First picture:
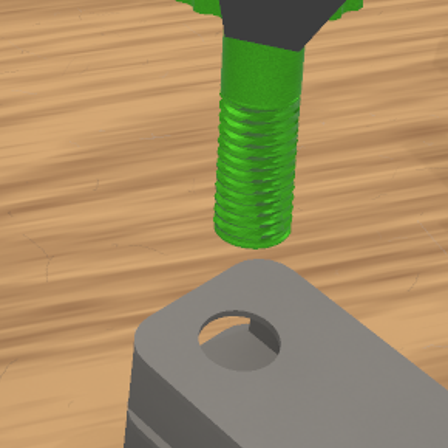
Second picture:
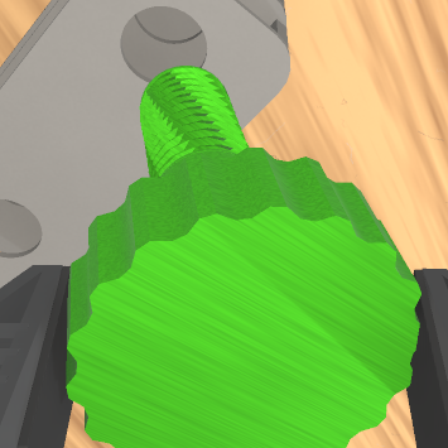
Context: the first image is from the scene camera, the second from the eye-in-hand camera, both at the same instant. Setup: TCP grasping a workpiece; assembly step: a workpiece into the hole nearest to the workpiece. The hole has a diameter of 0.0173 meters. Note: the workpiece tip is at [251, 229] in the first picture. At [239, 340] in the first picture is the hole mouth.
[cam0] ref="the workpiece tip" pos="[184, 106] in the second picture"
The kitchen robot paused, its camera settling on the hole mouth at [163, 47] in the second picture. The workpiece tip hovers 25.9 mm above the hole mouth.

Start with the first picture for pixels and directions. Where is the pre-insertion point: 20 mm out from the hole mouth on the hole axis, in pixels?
[250, 271]
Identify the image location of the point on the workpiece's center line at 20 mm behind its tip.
[257, 142]
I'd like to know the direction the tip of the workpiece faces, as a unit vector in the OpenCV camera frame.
[-0.02, 0.87, 0.50]
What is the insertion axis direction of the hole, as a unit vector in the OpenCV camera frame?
[-0.07, 0.76, 0.65]
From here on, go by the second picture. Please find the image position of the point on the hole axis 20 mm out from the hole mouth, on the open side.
[154, 94]
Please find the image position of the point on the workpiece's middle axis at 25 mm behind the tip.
[203, 175]
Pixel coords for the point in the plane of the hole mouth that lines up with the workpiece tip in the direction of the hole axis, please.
[193, 43]
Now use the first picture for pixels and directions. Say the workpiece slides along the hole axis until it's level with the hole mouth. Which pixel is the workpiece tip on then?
[237, 319]
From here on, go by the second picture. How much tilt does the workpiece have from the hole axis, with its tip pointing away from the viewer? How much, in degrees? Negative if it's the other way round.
6.4
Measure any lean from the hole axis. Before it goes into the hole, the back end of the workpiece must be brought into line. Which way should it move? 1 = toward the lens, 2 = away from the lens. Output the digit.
2
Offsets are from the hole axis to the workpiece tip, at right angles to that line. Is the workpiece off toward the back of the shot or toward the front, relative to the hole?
Toward the front
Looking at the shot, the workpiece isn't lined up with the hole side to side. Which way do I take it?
Left
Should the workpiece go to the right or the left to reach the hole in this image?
The left
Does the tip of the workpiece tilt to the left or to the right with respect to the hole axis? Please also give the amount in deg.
9.1° left
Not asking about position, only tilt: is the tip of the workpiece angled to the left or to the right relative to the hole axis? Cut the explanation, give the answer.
left
